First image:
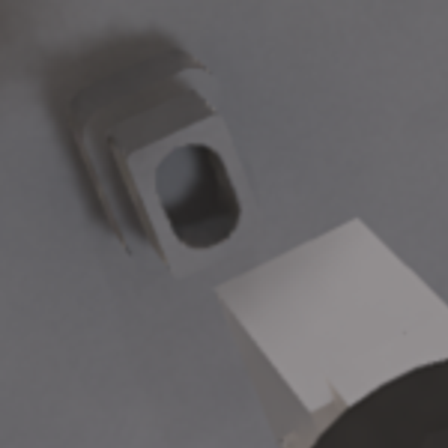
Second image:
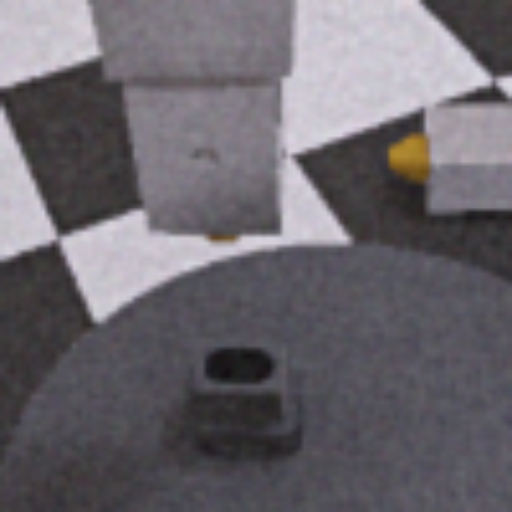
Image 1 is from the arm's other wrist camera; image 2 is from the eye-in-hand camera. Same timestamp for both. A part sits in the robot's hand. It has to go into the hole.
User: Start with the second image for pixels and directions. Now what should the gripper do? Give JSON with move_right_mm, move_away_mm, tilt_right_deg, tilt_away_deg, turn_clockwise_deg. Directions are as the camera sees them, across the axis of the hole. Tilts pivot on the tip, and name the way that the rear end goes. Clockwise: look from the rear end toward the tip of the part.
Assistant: {"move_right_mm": 0.0, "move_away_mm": 0.0, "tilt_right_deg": 0, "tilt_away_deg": 0, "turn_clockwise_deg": 0}

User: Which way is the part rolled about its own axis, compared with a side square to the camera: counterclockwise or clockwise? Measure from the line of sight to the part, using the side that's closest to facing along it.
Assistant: clockwise

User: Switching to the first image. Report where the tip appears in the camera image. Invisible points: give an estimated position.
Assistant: (292, 308)

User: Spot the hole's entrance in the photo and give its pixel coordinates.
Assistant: (198, 197)

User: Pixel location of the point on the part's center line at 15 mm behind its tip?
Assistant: (358, 385)

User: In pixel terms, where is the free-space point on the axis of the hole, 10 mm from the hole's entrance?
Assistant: (230, 235)

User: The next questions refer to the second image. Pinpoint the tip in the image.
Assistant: (223, 237)

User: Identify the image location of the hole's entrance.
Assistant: (239, 365)

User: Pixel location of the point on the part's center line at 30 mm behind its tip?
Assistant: (201, 44)

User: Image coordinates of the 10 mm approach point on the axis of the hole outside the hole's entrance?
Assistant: (233, 321)

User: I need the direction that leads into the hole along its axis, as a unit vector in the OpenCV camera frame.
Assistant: [0.00, 0.75, 0.66]

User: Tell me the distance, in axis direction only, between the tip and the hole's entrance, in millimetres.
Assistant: 27 mm

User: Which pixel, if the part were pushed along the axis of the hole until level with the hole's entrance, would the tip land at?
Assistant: (239, 365)

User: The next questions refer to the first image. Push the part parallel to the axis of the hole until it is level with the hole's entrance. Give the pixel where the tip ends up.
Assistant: (198, 197)
